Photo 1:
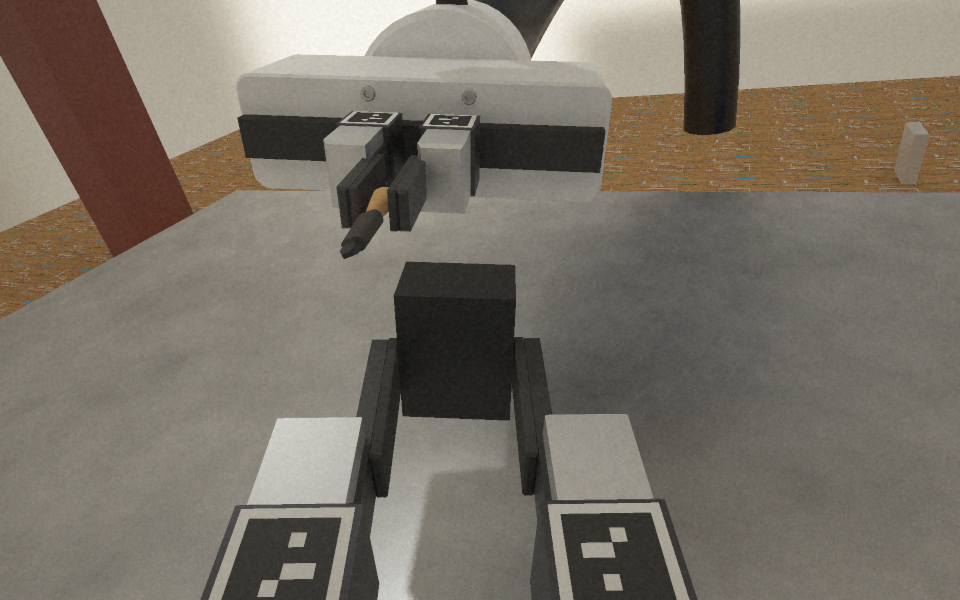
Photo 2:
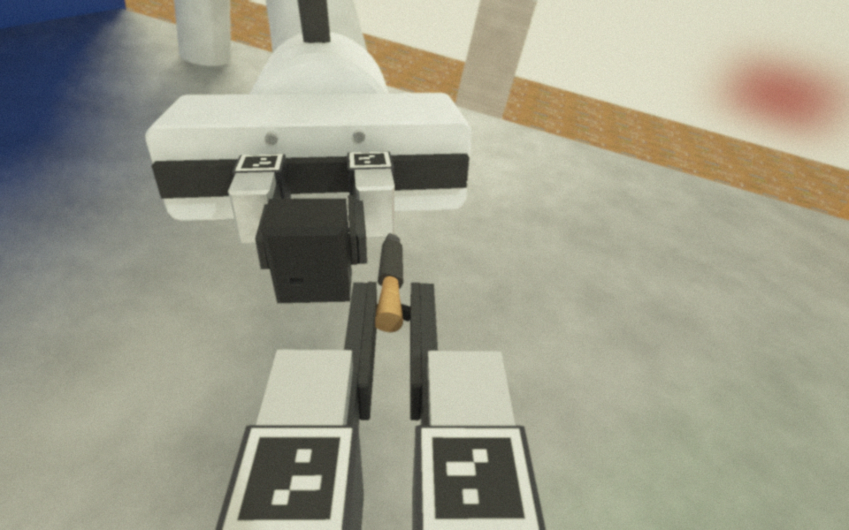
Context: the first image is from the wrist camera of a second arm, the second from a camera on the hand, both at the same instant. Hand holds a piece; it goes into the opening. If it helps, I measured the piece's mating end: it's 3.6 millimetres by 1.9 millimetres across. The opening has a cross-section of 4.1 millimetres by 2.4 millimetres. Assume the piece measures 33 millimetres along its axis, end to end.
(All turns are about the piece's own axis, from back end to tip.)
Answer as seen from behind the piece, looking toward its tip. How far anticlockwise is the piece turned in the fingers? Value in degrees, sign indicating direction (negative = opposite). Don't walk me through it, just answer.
-23
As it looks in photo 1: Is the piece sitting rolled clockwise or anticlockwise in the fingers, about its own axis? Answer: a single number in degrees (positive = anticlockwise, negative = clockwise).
+23
